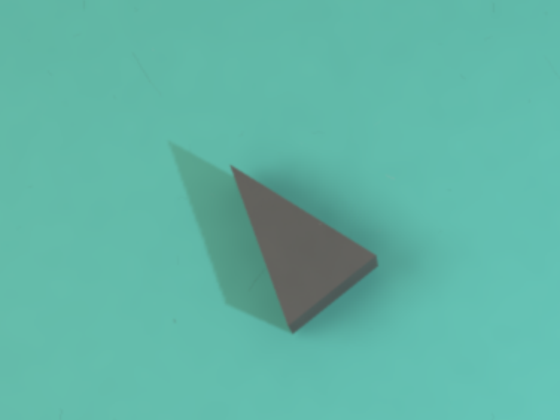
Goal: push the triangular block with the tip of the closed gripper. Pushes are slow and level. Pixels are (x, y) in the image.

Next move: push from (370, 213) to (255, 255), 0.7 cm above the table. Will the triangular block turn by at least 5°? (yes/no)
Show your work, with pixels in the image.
In the image, it goes mostly left.
The center of mass is at (299, 253).
The push's line passes above the center of mass.
Pushing left, above the center of mass, turns it counterclockwise.
Answer: yes
